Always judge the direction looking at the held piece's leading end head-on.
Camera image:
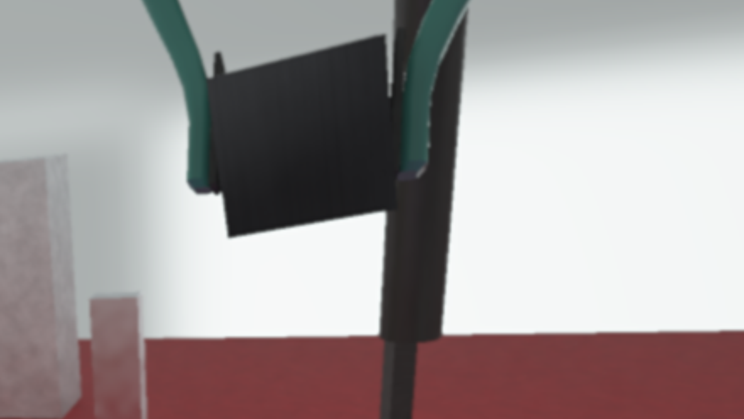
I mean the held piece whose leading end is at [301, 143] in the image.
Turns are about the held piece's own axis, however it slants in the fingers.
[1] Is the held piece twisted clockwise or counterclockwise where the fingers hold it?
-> counterclockwise
